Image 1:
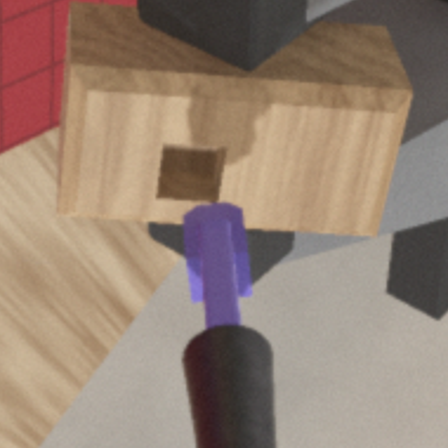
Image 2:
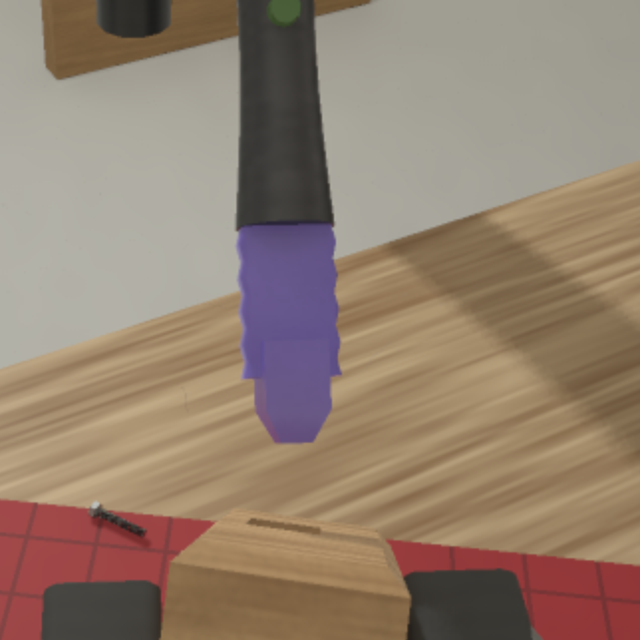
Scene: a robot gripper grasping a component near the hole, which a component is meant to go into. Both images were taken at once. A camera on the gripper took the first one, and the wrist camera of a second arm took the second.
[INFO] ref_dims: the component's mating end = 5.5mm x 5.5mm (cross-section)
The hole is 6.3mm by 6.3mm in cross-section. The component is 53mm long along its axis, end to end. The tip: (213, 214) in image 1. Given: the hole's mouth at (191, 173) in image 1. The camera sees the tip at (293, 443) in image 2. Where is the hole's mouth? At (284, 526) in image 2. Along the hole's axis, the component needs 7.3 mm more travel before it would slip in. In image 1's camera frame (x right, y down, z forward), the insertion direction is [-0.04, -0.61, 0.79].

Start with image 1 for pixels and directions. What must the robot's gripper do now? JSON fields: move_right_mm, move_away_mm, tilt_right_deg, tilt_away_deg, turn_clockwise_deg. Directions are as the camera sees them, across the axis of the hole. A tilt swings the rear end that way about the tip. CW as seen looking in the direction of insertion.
{"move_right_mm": -1.5, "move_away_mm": -0.4, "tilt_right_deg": 2, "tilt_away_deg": -9, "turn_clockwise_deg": 14}
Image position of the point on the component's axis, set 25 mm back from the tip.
(233, 417)
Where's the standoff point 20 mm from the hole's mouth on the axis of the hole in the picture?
(208, 291)
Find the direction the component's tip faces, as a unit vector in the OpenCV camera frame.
[-0.03, -0.73, 0.69]
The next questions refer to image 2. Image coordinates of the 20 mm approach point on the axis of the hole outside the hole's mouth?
(312, 296)
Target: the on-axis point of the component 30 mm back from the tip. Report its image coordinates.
(279, 95)
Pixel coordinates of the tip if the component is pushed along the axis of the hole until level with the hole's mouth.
(283, 527)
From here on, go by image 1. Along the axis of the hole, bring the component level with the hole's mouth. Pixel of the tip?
(206, 174)
